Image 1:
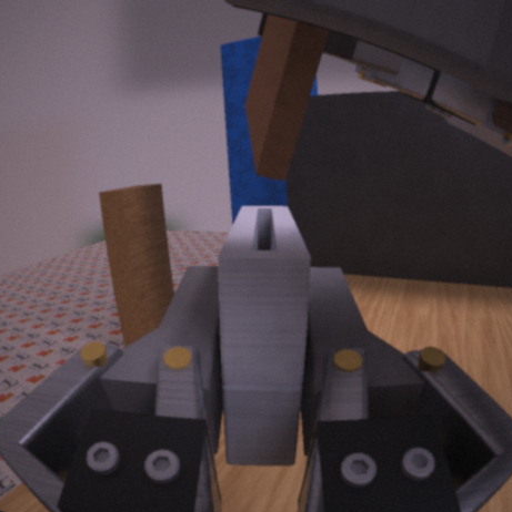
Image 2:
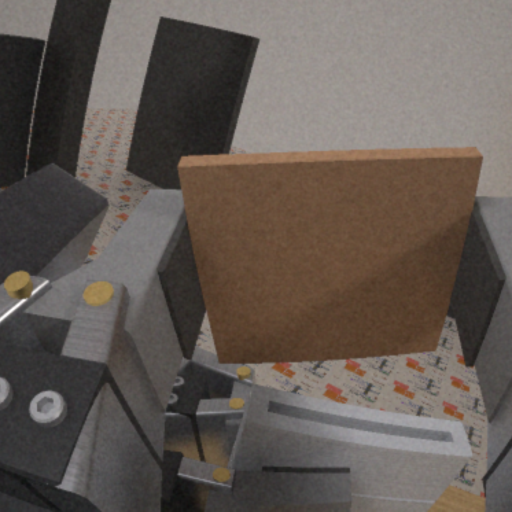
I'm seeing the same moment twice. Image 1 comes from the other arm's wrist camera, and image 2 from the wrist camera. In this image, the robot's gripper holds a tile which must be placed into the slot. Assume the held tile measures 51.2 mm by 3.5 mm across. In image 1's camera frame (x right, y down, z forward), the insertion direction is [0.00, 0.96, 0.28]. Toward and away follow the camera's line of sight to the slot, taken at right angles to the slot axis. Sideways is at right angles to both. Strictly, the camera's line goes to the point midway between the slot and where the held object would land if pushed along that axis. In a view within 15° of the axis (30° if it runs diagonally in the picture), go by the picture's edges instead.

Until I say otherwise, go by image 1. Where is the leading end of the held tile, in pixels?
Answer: [257, 129]
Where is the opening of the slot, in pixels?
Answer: [264, 222]
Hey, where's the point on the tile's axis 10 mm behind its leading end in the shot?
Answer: [271, 76]
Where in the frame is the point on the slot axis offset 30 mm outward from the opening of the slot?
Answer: [265, 90]
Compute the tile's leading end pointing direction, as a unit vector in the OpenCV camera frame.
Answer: [-0.23, 0.81, 0.53]
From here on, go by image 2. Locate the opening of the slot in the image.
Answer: [365, 425]
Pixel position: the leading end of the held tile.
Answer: [328, 355]
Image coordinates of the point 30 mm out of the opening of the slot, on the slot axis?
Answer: [410, 339]
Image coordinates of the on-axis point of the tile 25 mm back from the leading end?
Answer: [331, 278]
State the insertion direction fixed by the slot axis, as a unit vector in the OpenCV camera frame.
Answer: [-0.28, 0.91, 0.29]
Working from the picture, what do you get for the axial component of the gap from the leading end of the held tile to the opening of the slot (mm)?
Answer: 20
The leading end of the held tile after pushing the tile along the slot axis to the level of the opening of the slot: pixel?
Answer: [305, 410]
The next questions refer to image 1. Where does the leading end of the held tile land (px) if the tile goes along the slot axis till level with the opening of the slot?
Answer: [257, 237]
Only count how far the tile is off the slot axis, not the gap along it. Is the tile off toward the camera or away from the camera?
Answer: toward the camera
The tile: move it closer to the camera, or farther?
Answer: Farther
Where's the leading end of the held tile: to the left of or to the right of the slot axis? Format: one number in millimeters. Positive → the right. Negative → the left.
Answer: -1
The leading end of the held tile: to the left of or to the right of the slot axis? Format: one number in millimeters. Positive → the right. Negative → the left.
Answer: -1
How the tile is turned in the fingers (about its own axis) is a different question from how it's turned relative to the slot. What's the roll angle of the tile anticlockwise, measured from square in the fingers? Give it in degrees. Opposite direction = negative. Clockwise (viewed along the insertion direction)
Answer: +6
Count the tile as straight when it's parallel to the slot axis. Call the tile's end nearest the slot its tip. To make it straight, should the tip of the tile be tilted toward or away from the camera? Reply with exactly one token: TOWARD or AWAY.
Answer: TOWARD
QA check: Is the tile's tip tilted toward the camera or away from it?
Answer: The tip is tilted 17° away from the camera.
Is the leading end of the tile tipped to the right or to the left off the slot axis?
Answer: Left
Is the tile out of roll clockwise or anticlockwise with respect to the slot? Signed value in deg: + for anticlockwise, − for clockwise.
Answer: +6
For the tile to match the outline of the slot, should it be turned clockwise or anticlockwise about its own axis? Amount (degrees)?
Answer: 6° clockwise
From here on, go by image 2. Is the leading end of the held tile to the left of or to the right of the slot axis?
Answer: Left
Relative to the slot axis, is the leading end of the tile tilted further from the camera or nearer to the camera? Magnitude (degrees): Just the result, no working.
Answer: 19° further
